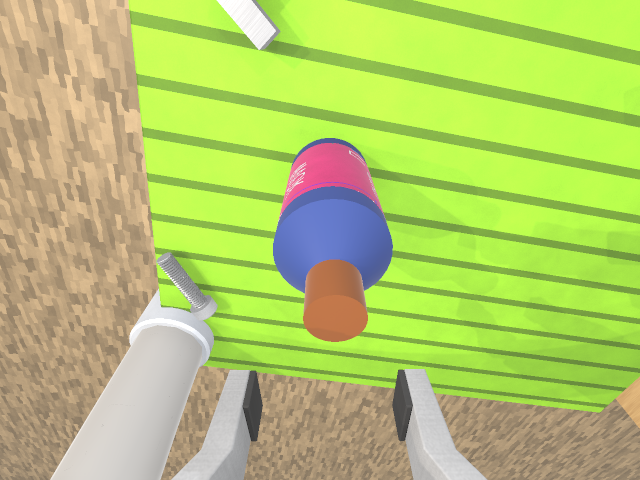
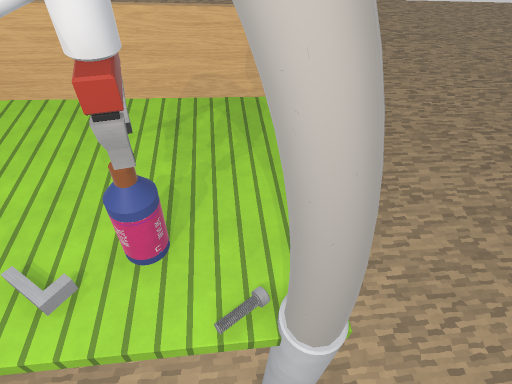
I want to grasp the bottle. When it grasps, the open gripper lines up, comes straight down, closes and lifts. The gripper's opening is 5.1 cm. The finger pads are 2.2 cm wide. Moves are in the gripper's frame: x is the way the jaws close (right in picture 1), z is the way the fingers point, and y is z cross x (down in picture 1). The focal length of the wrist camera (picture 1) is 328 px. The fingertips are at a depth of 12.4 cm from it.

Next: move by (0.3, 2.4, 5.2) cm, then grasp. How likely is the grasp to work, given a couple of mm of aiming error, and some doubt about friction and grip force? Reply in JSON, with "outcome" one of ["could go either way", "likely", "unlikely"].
{"outcome": "unlikely"}
